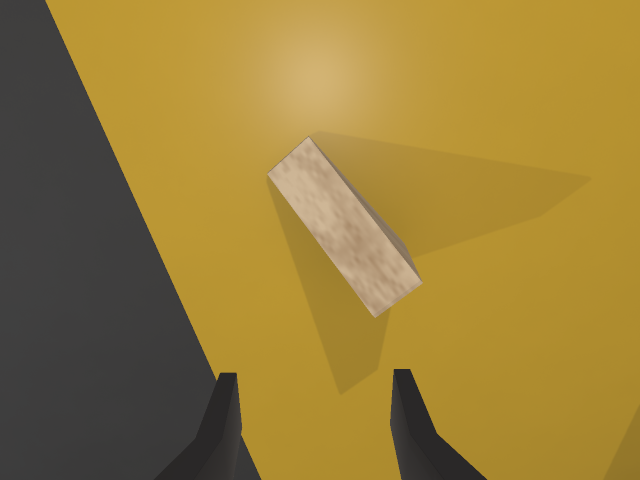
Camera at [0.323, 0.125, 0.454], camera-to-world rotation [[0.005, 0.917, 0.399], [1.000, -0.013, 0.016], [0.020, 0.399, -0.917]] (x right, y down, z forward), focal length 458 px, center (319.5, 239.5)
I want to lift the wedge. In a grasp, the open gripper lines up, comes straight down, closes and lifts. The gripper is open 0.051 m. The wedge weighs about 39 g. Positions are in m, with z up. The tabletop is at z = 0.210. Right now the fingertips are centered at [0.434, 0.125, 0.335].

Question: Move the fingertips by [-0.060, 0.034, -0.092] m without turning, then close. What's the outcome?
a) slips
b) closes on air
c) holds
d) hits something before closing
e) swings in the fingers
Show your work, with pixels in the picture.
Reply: Open fingertips: [330, 157] and [438, 156]
Their height above the table: 0.033 m
Way in: clear.
Between the pads: nothing. They close 0.019 m short of it.
Answer: b

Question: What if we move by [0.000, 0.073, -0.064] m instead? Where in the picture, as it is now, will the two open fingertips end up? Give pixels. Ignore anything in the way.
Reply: [415, 299] and [524, 297]

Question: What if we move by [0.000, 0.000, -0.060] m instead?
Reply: [258, 305] and [370, 303]

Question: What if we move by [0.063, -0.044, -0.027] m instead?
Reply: [159, 469] and [274, 466]

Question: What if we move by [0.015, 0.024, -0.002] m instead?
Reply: [310, 429] and [455, 425]
